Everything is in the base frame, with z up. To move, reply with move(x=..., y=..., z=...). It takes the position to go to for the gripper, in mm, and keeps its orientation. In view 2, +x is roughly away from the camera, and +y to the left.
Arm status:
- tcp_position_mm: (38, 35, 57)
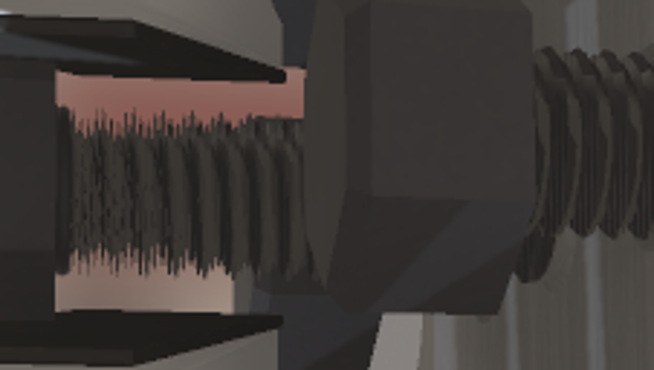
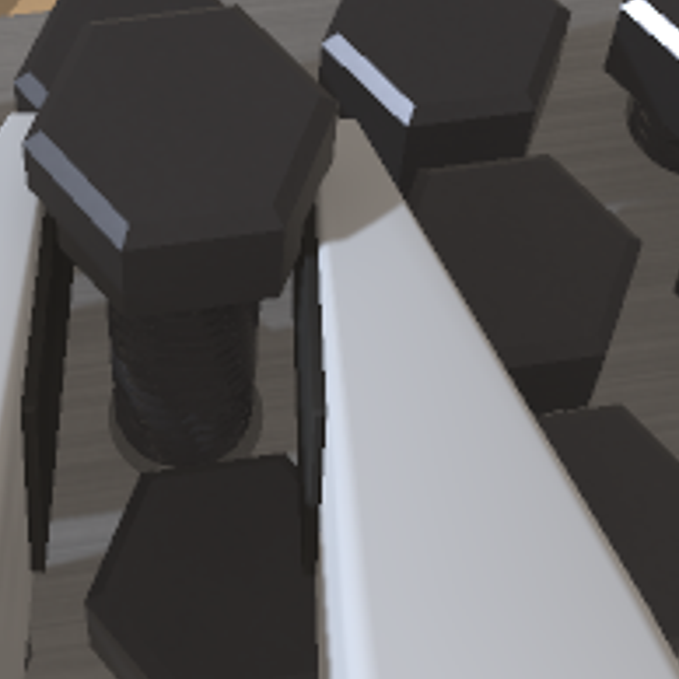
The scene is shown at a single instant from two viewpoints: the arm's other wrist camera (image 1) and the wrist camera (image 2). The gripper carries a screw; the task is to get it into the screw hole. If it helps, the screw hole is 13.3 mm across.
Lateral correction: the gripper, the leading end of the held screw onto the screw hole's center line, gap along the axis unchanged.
move(x=38, y=35, z=57)

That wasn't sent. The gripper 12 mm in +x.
move(x=50, y=35, z=57)
